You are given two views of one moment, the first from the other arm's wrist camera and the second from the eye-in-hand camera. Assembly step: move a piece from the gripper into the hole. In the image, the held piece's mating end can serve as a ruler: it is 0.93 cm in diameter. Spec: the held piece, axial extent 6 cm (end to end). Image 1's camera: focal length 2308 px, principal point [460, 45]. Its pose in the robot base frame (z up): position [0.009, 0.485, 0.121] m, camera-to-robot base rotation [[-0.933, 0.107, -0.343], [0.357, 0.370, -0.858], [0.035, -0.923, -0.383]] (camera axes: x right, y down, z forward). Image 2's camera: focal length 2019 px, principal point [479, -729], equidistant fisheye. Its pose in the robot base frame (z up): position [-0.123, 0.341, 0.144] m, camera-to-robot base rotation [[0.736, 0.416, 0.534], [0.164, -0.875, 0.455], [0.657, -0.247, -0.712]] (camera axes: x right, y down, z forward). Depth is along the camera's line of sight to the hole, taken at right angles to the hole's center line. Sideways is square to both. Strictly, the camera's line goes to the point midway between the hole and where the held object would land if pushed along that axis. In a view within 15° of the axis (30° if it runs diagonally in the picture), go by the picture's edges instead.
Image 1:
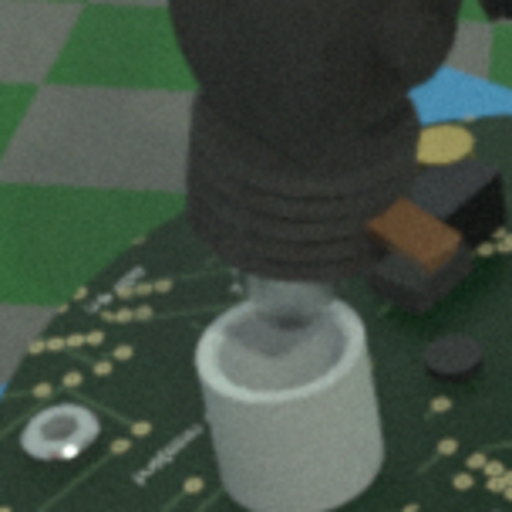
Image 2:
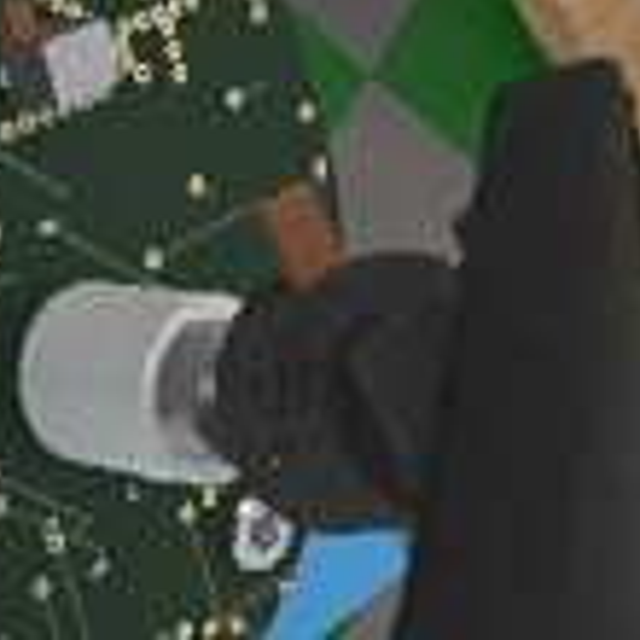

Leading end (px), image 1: [288, 307]
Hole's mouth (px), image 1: [280, 345]
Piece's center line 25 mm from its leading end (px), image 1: [310, 68]
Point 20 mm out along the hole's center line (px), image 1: [242, 144]
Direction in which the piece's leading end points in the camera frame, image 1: [-0.11, 0.79, 0.61]
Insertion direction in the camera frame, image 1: [0.11, 0.84, 0.53]
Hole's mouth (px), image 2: [213, 390]
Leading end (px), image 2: [219, 413]
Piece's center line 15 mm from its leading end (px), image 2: [365, 396]
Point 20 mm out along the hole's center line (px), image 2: [444, 417]
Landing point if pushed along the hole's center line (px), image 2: [196, 410]
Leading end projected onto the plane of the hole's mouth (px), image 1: [292, 329]
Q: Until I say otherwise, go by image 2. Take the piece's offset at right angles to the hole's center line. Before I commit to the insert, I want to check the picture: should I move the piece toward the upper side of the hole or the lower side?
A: Move it toward the upper side in the picture.
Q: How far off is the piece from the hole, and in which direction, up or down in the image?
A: 2 mm down
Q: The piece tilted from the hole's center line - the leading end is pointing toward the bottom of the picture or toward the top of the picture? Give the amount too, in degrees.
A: Down, 9 degrees
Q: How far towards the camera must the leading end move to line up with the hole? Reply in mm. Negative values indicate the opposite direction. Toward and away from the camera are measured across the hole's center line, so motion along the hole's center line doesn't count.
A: -1
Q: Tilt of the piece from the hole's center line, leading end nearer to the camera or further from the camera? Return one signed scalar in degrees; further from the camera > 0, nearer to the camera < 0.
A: 10
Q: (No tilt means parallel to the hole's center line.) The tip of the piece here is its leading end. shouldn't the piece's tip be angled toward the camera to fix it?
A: yes
